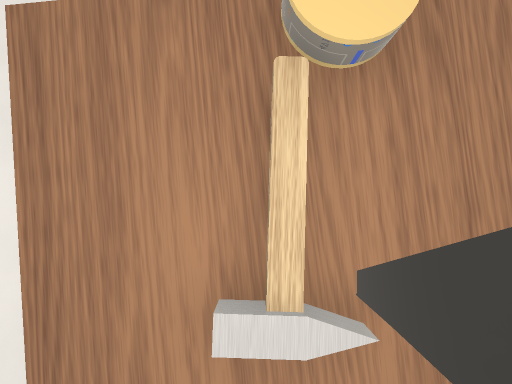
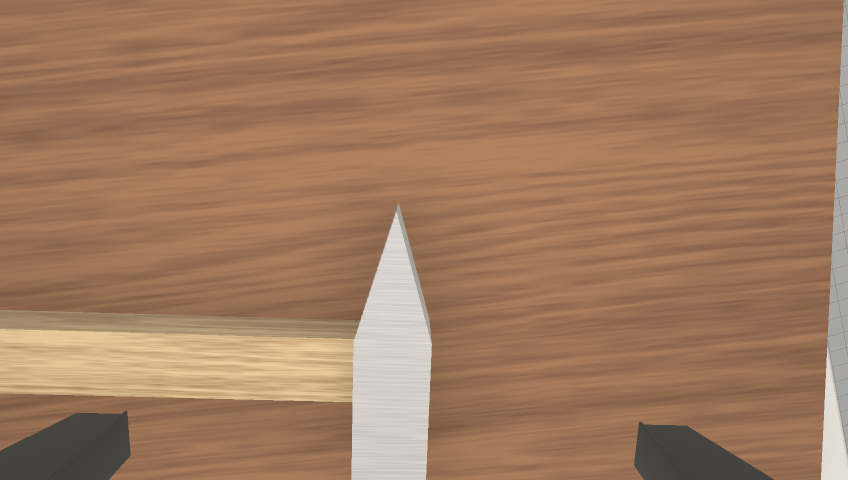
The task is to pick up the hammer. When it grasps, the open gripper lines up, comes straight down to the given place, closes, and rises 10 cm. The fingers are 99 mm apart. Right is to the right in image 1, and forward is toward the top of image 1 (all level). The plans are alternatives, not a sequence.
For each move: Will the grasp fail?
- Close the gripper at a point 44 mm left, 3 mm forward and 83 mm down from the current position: No.
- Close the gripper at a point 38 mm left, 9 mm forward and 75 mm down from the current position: No.
